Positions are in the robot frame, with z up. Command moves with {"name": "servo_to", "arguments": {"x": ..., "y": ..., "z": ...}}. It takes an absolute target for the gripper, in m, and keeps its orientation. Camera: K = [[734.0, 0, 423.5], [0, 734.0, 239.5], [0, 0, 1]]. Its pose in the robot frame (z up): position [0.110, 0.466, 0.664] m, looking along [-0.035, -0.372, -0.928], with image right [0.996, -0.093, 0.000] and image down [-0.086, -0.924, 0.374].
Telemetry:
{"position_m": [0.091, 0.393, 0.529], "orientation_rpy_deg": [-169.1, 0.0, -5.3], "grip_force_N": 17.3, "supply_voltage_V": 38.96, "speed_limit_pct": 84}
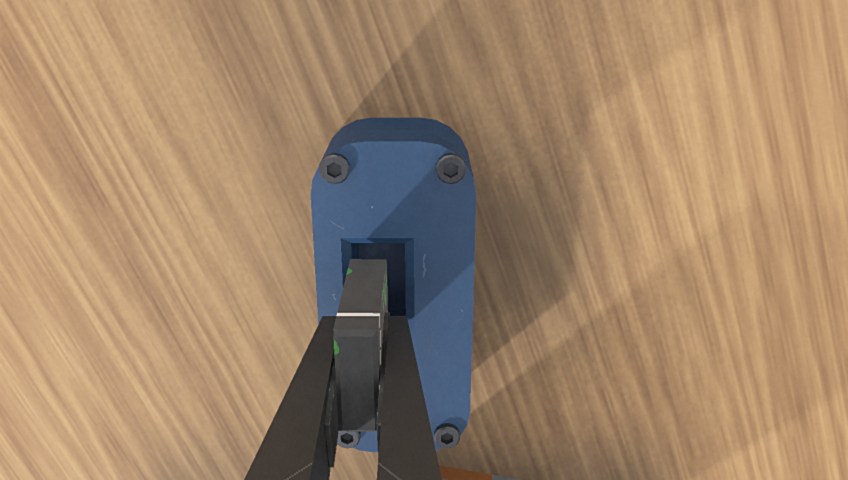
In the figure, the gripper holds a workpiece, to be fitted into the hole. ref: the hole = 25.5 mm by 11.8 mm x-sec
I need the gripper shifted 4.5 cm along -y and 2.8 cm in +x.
{"name": "servo_to", "arguments": {"x": 0.119, "y": 0.348, "z": 0.529}}
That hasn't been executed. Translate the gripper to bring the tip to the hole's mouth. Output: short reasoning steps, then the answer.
Now at [0.091, 0.393, 0.529]
Move by [0.002, 0.000, -0.002]
x: 0.091 + 0.002 = 0.093
y: 0.393 + 0.000 = 0.393
z: 0.529 - 0.002 = 0.527
So: {"name": "servo_to", "arguments": {"x": 0.093, "y": 0.393, "z": 0.527}}
